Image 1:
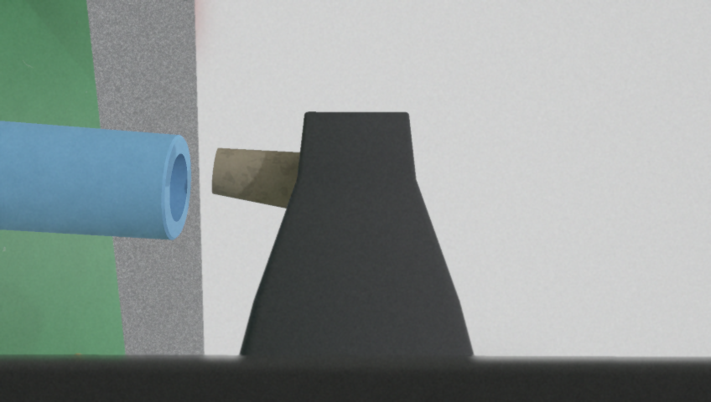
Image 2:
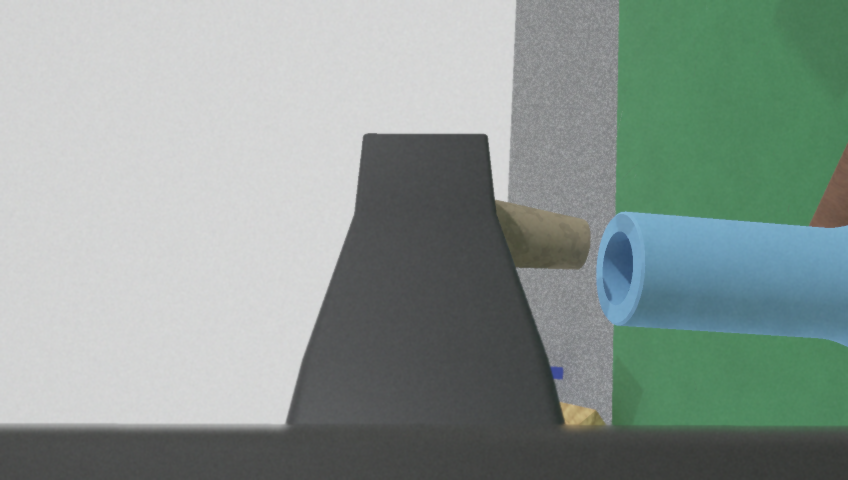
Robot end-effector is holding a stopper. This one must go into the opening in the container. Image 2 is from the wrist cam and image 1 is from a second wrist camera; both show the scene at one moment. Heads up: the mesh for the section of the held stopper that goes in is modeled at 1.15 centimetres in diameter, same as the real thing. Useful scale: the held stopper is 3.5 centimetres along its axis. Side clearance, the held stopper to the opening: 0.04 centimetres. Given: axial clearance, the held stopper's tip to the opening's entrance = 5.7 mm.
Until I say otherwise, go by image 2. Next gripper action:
Tilt the stopper's tail end 3° down in the image and 4° farther from the camera, pivoting on its tip. Move the stopper 3 mm down in the image and 3 mm closer to the camera. Then slide it straight in.
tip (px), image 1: [215, 170]
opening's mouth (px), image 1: [179, 187]
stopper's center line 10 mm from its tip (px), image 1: [269, 177]
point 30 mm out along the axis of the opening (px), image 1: [345, 199]
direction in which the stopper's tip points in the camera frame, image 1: [-0.98, -0.12, -0.16]
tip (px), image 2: [579, 244]
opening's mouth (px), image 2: [616, 268]
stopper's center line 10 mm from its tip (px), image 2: [522, 237]
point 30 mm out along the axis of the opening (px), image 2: [437, 255]
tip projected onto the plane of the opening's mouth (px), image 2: [612, 246]
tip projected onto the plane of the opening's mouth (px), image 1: [183, 168]
